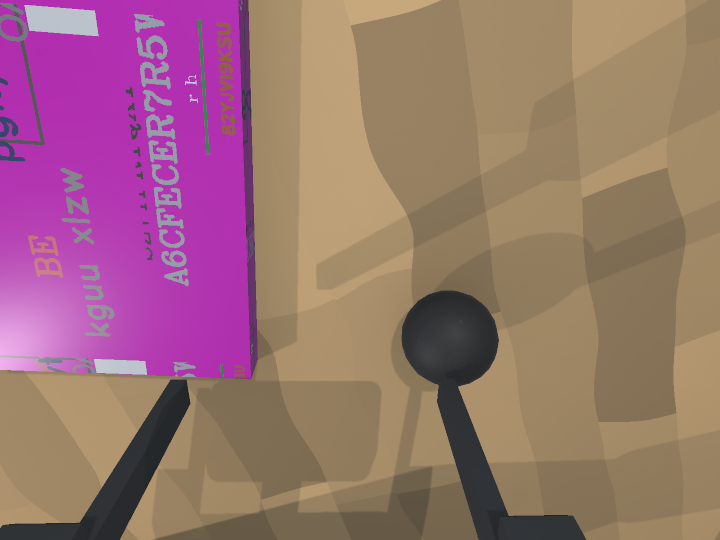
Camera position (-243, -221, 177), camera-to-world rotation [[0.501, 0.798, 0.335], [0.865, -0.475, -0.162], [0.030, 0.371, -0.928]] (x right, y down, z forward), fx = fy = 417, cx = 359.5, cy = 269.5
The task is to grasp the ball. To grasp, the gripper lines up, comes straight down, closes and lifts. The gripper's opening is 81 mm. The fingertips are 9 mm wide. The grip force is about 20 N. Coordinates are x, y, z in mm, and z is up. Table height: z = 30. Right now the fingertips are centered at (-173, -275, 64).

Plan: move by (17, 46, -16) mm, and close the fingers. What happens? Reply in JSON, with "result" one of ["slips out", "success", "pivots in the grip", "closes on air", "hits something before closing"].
{"result": "success"}

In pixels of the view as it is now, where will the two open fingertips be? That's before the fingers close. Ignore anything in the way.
(337, 339) and (561, 339)

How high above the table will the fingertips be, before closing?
18 mm
